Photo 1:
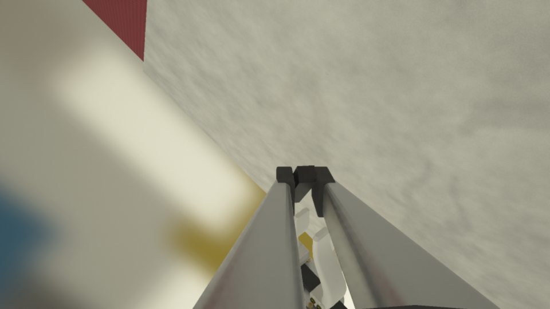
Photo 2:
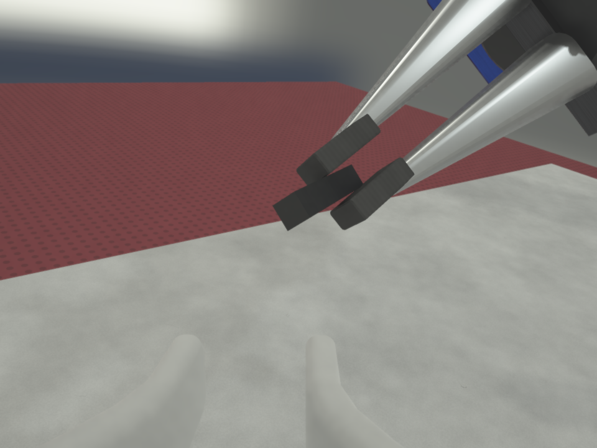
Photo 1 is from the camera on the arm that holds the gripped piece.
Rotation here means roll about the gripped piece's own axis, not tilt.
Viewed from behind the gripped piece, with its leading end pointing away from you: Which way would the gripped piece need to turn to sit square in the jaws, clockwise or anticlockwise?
Clockwise

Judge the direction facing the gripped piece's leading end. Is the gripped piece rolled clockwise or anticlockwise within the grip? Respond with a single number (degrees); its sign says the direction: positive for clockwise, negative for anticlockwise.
5
